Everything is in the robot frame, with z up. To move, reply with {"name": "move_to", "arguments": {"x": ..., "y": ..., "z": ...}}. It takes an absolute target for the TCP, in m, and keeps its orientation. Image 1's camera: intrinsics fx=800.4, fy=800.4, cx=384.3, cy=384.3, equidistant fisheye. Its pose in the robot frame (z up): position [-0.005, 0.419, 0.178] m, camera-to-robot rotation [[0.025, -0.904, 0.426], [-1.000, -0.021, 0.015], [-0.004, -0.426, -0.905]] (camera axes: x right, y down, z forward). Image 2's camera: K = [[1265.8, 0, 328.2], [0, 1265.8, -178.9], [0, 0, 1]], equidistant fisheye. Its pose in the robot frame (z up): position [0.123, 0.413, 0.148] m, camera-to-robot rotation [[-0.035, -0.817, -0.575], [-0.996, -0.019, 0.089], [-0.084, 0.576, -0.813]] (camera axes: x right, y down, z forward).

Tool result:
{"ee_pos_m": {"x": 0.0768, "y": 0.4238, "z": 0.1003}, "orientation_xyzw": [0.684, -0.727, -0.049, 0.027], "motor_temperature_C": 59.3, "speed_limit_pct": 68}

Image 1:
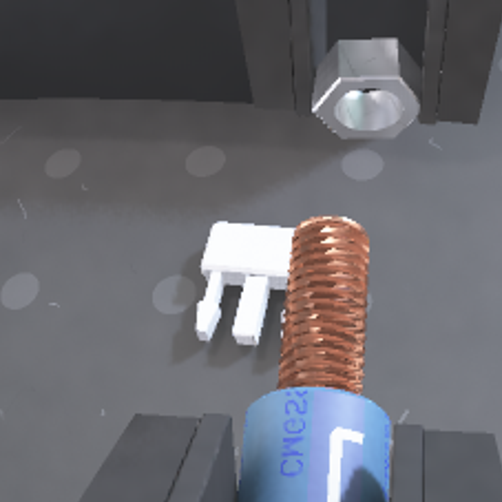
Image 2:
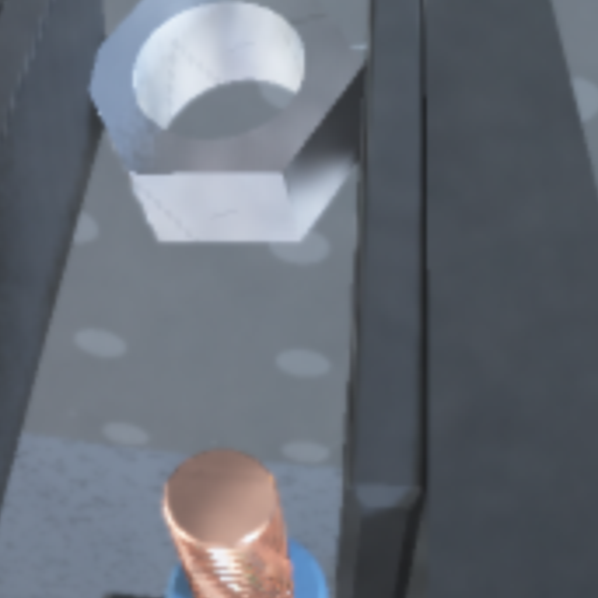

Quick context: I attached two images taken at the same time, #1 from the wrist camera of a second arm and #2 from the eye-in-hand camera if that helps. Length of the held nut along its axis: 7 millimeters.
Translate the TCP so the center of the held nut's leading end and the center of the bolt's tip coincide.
{"name": "move_to", "arguments": {"x": 0.0497, "y": 0.4264, "z": 0.1094}}
